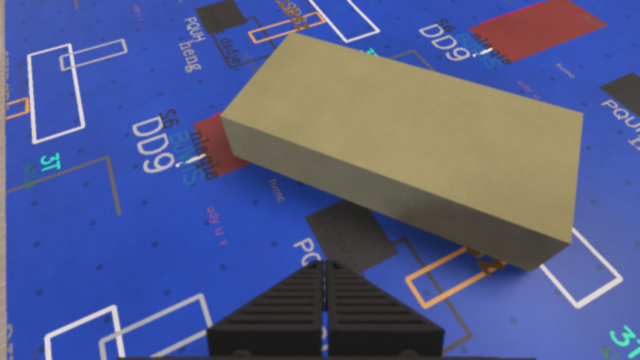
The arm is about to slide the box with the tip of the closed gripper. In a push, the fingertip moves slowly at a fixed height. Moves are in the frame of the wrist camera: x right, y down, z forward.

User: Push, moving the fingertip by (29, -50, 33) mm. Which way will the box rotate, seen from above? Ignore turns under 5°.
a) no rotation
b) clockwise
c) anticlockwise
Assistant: a
